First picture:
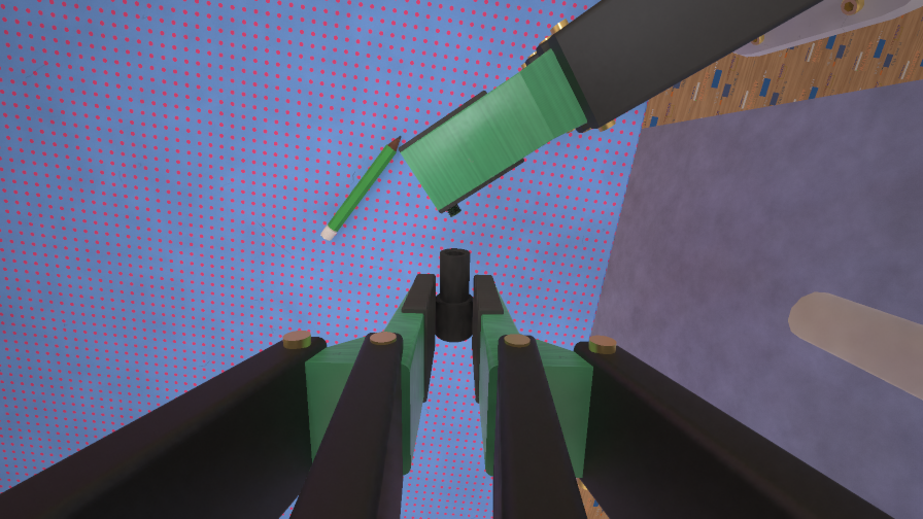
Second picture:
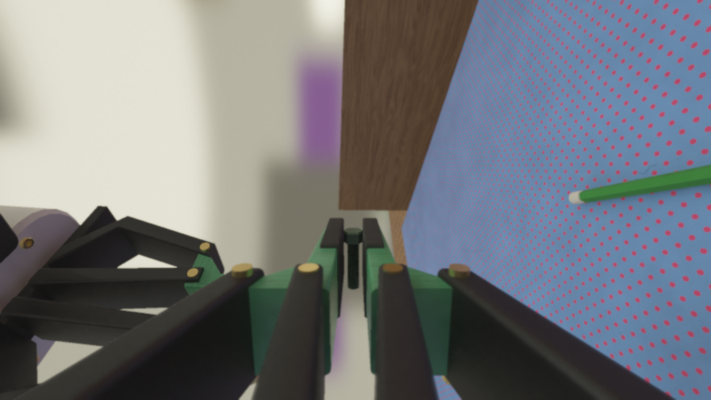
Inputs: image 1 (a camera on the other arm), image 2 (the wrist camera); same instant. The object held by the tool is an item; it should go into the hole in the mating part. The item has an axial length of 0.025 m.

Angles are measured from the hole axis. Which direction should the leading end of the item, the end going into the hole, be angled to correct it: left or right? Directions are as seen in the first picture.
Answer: left
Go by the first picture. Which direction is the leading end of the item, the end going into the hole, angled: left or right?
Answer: right
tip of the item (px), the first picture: [456, 213]
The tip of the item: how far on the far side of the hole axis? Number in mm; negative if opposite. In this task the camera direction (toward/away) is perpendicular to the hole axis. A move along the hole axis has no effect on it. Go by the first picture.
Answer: +20.8
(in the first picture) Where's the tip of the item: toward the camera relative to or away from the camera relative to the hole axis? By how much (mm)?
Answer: 20.8 mm away
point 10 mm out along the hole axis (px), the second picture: [302, 284]
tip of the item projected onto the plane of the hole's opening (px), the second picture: [353, 296]
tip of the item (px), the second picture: [353, 286]
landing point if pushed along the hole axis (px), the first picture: [455, 236]
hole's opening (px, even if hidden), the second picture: [305, 296]
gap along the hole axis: 8.1 mm
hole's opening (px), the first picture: [455, 252]
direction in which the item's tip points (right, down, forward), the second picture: [0.00, 0.98, 0.20]
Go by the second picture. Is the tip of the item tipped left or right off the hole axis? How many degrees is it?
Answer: 5° left
